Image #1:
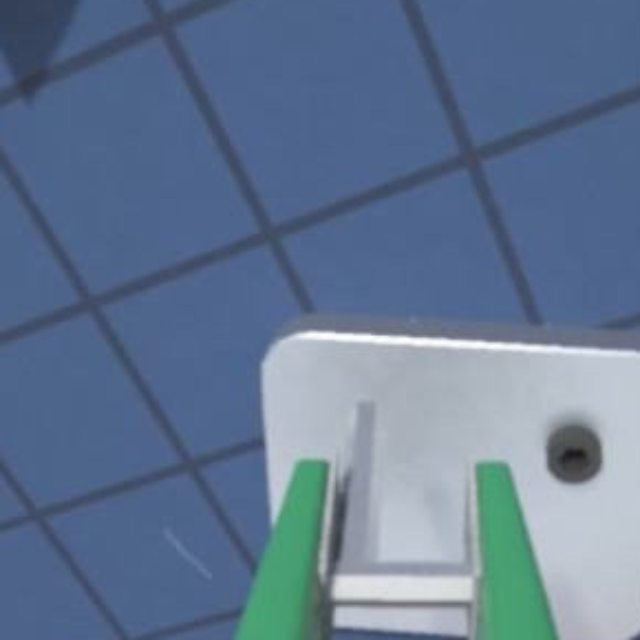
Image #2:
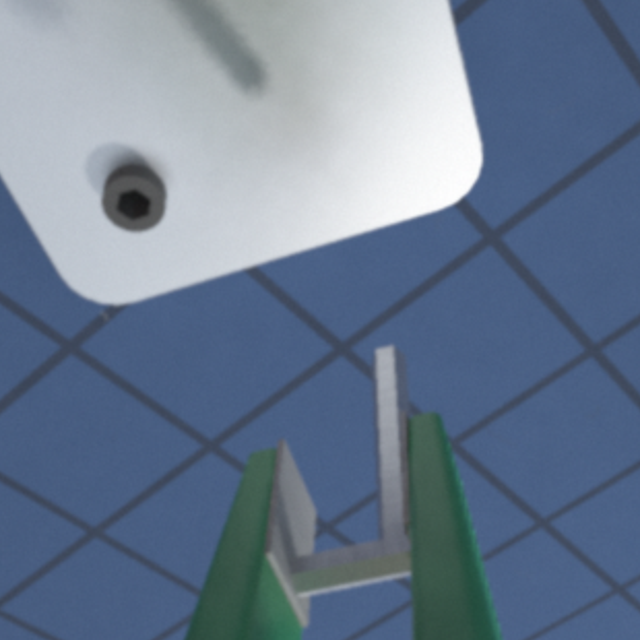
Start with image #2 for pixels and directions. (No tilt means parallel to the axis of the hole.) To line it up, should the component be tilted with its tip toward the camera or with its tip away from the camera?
Tilt it 1.7° with its tip away from the camera.

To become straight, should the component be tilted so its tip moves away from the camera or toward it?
It should be tilted so its tip moves away from the camera.

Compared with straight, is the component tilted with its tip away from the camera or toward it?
It's tilted with its tip toward the camera.

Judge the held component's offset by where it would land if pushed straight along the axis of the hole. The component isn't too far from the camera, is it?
Yes, it is.

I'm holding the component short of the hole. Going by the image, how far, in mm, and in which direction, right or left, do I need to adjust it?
39 mm, left

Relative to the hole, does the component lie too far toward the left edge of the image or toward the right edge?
It lies too far toward the right edge.

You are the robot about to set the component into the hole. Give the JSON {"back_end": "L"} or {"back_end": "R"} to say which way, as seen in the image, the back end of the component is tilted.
{"back_end": "L"}
